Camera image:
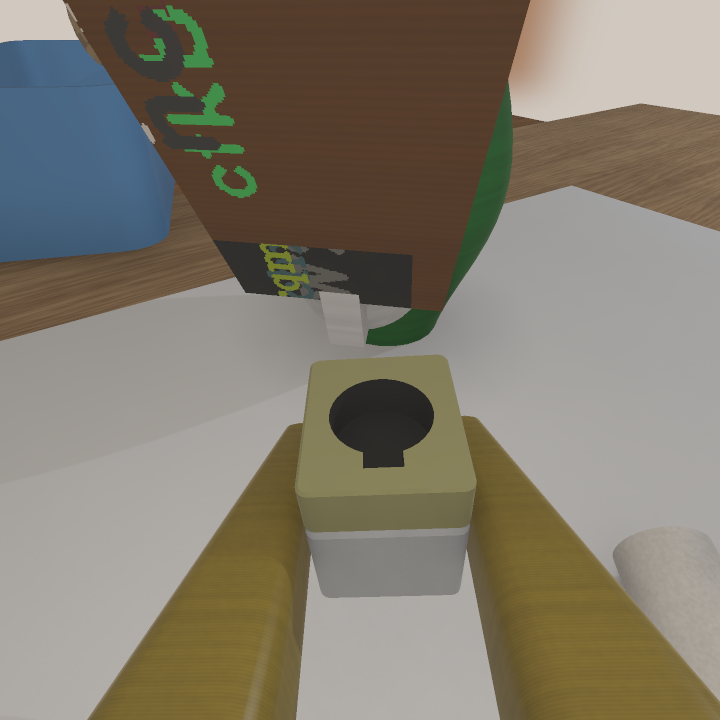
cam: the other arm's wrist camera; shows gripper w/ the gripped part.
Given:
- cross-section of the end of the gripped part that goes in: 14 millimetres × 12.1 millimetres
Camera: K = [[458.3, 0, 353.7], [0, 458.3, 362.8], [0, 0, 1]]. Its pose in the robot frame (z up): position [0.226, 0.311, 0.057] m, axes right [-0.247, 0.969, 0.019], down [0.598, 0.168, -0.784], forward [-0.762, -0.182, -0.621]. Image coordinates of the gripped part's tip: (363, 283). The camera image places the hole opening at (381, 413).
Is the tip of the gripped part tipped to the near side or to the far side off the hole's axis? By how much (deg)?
19° to the far side

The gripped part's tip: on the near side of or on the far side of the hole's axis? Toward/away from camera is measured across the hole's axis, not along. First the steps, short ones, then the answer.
Tip at (363, 283), hole at (381, 413)
Gap along the axis ≈ 20.6 mm
Pushed straight in, it lands at (372, 425)
Its miss has a component of 11.8 px to the near side
Scale that way ≈ 5.58 px/mm
Offset = 11.8 / 5.58 = 2.1 mm
=> near side

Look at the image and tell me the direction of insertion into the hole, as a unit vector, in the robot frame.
[-0.03, 0.09, -1.00]

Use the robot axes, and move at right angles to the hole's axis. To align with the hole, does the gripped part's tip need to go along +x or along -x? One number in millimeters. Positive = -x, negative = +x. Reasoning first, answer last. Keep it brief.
Move right ≈ 1.1 mm, along [-0.25, 0.96, 0.09]
Move to the far side ≈ 2.1 mm, along [-0.97, -0.25, 0.01]
x: 1.1 × -0.25 + 2.1 × -0.97 = -2.3 mm
=> 2.3

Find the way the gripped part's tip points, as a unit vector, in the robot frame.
[-0.35, 0.01, -0.94]

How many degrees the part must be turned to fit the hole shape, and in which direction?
12° counterclockwise
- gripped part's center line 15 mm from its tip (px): (350, 142)
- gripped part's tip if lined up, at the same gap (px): (373, 272)
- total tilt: 19°
